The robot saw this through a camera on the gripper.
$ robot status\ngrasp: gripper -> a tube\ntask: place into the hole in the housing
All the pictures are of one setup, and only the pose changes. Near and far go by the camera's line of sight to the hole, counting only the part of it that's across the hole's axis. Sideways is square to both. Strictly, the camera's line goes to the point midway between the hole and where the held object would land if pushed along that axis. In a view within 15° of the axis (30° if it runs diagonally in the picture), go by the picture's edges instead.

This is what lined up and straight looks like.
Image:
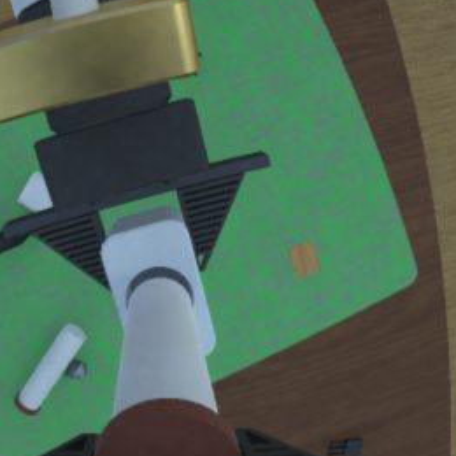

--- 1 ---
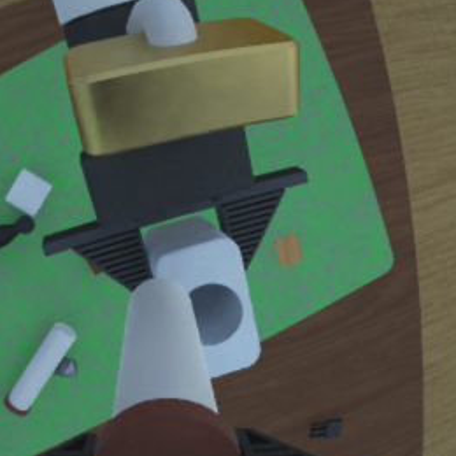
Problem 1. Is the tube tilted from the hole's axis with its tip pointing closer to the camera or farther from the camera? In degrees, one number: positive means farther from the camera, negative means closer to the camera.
5

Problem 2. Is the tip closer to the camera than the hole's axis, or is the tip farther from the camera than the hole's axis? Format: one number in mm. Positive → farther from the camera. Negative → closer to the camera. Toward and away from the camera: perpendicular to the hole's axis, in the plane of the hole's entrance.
-17.8

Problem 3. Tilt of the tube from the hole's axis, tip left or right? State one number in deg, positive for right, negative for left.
5

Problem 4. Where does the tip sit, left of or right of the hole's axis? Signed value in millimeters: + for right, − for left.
-17.6

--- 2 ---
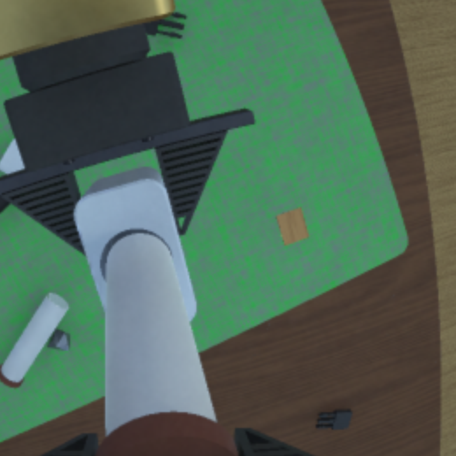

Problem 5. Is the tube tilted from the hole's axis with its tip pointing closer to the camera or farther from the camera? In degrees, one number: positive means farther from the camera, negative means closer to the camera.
-8

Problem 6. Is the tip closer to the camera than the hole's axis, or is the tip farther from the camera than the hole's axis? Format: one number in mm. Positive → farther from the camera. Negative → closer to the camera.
-1.9

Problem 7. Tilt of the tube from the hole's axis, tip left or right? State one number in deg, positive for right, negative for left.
-3

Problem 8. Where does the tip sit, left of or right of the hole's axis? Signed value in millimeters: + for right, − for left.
1.0

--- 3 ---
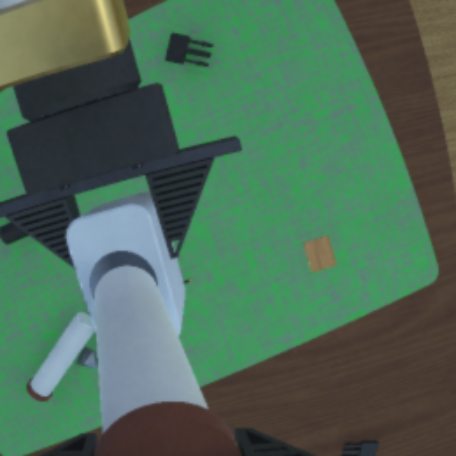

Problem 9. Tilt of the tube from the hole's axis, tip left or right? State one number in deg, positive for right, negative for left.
-13

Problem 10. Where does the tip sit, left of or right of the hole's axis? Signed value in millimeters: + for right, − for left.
3.5

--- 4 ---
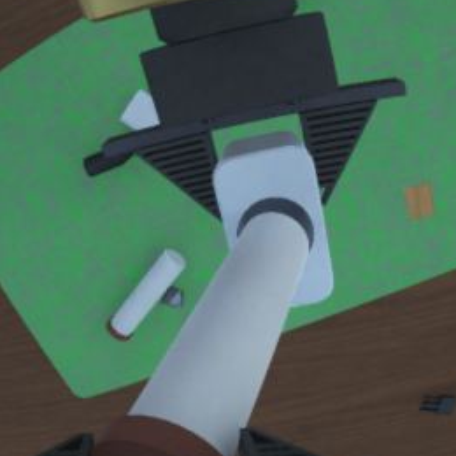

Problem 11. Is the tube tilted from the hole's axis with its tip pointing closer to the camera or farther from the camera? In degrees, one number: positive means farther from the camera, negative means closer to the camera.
-8

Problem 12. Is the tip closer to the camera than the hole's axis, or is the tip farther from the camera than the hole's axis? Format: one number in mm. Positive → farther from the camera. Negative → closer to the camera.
2.0

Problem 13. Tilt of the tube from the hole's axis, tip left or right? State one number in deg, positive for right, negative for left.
14

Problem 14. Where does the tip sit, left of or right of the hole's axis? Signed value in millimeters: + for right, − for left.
-0.3

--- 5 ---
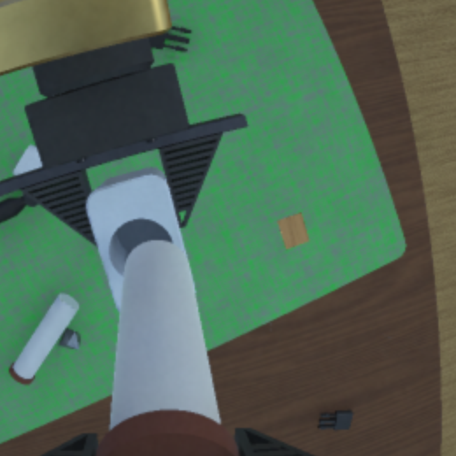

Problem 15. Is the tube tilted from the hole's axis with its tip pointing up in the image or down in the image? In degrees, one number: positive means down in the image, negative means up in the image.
-8

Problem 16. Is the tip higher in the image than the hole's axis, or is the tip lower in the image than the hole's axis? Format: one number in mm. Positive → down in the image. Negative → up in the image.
0.9

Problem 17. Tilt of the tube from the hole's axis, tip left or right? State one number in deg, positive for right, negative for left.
0

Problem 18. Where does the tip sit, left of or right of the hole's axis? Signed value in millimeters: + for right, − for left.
6.8

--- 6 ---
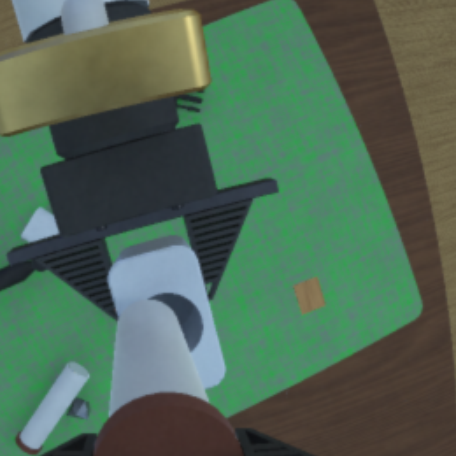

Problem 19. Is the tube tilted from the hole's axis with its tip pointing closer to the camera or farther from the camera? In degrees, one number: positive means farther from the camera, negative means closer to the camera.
0

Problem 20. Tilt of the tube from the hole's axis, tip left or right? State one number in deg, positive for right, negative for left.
-3

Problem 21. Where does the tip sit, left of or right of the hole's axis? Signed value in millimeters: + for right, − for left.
-8.3

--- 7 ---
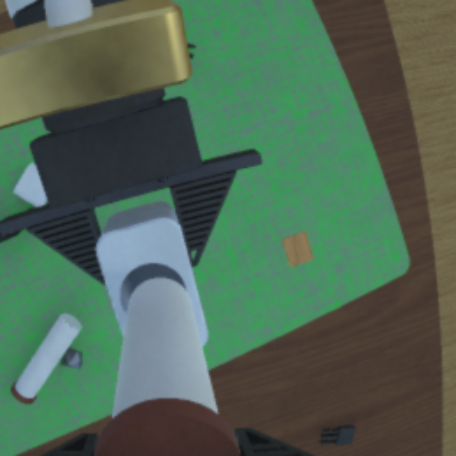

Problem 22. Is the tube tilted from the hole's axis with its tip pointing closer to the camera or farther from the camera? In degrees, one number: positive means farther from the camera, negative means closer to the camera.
2

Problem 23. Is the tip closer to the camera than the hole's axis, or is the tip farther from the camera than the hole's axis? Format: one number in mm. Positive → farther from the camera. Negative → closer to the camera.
-0.2

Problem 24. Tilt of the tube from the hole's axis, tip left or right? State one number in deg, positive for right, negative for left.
0

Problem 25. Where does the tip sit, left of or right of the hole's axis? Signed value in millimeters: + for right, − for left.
2.5
